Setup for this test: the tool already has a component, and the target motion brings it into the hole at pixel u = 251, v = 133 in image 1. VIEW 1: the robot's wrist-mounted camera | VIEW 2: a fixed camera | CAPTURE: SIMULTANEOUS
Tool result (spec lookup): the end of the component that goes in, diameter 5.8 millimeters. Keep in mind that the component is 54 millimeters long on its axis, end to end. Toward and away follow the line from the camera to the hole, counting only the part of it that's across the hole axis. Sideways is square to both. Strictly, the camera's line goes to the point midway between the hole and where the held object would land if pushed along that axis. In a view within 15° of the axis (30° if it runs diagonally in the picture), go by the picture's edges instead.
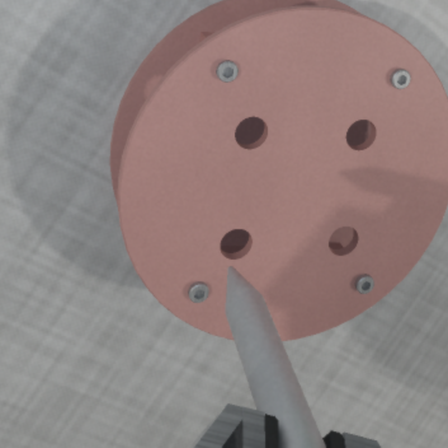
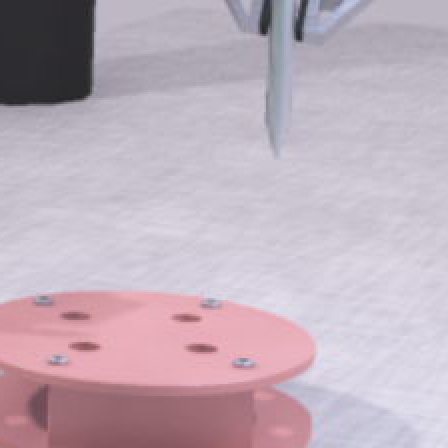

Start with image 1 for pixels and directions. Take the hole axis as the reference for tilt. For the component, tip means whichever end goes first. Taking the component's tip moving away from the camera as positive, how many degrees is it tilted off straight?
-2°

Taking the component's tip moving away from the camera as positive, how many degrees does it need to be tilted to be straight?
2°

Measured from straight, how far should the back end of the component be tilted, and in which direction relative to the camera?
2°, toward the camera

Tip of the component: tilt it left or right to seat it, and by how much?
Left by 2°

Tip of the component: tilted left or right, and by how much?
Right by 2°

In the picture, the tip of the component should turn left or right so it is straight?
left

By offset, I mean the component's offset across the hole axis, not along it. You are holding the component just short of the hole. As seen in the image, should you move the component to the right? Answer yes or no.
Yes

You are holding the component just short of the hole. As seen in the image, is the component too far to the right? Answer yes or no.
No

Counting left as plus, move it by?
-15 mm
